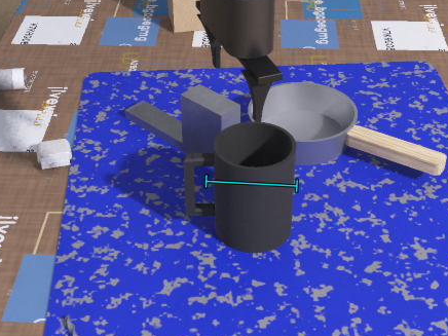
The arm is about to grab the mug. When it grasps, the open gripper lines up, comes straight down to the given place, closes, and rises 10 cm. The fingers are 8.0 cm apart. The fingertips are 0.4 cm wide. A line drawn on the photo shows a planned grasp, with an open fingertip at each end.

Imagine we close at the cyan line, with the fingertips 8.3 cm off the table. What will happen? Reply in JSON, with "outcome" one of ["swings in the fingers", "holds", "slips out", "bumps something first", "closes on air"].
{"outcome": "slips out"}
